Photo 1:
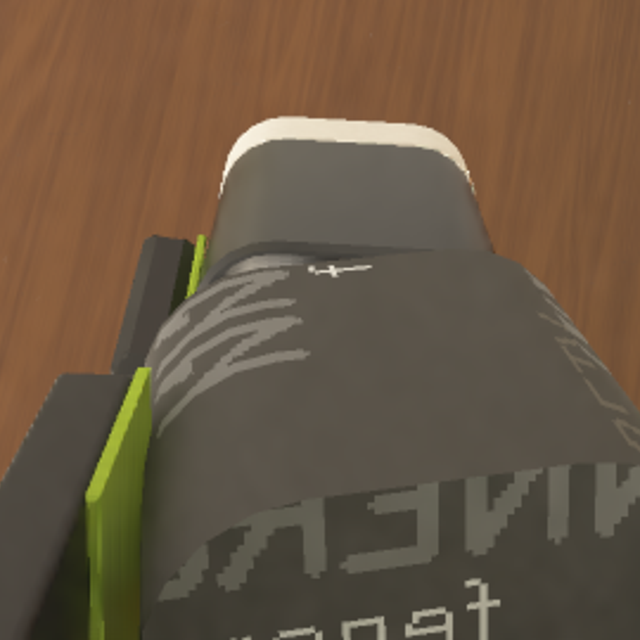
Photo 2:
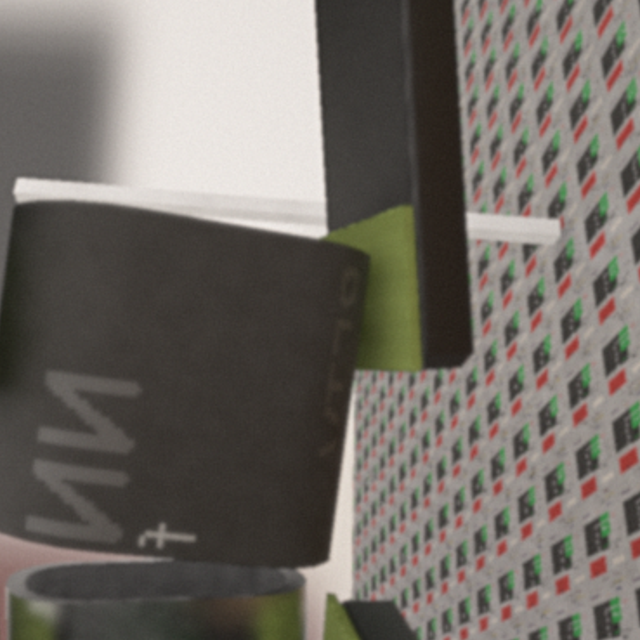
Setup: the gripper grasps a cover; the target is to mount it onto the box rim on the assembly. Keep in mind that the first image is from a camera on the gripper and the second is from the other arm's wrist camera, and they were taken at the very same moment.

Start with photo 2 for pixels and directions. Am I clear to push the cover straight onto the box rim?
Not yet. Tilt the cover's rear end 8° left, pivoting on its leading end. Roll it 6° clockwise, as seen from its rear end. Shift the cover 2.2 mm to the near side. Then push it straight on.
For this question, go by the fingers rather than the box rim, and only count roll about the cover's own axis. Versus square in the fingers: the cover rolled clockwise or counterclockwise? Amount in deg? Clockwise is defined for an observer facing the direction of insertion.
Counterclockwise, 4°
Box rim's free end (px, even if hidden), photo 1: [356, 377]
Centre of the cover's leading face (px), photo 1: [359, 375]
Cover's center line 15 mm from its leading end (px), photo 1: [399, 493]
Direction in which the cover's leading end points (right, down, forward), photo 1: [-0.16, -0.26, 0.95]
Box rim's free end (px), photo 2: [155, 577]
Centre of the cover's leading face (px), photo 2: [151, 532]
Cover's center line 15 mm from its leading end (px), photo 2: [172, 375]
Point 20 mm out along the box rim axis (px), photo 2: [153, 360]
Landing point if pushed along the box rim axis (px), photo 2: [151, 571]
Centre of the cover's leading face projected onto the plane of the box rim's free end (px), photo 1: [358, 352]
